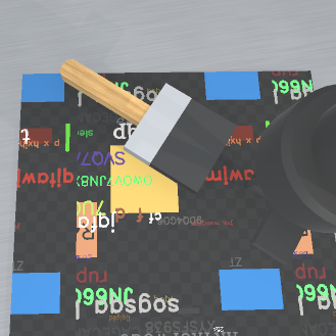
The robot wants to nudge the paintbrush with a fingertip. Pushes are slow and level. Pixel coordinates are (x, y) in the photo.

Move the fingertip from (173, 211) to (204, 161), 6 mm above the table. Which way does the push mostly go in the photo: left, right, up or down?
up

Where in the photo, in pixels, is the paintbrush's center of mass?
(155, 123)

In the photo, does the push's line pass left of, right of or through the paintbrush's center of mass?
Right of it

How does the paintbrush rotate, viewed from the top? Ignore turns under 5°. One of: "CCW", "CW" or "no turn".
CCW
